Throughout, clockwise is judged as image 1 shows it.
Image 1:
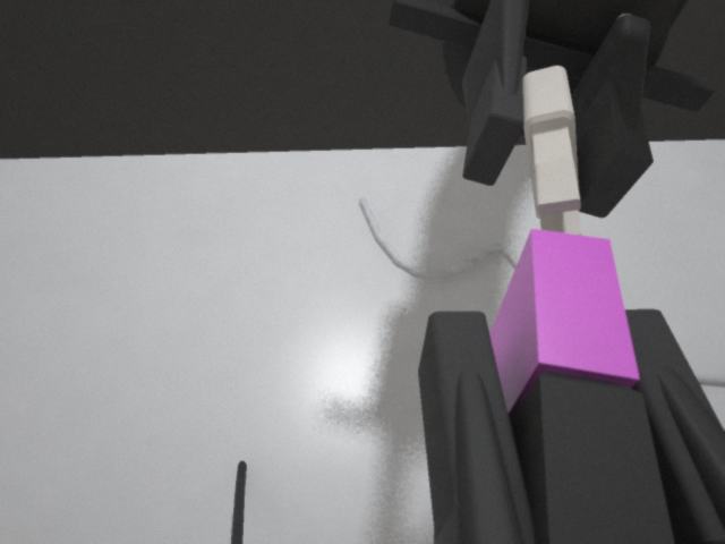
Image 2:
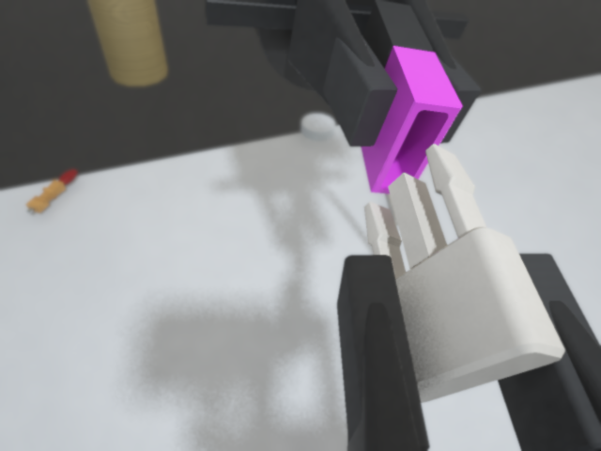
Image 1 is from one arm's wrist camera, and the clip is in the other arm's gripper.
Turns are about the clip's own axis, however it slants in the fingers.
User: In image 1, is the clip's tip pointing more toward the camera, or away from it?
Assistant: Toward

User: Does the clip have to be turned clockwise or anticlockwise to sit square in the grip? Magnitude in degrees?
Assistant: 31.0° clockwise
